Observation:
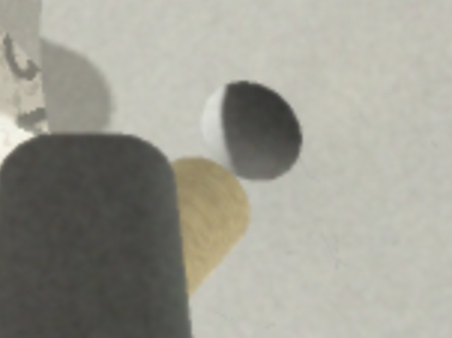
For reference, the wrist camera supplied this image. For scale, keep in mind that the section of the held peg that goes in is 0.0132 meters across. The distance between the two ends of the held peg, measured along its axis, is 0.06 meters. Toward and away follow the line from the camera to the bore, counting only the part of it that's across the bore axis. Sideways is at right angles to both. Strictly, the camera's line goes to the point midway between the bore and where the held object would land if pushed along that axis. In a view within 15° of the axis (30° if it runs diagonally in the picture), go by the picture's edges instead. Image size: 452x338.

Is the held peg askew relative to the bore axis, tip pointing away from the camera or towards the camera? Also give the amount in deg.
Towards, 1 degree
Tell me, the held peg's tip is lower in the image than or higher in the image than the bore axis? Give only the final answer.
Lower
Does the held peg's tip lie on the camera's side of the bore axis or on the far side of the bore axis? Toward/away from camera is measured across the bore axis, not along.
Far side
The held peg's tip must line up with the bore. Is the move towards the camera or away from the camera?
Towards
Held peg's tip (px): (201, 204)
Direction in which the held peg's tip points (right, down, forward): [0.47, -0.50, 0.72]
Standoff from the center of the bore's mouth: 11.1 mm
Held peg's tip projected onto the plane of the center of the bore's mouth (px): (237, 168)
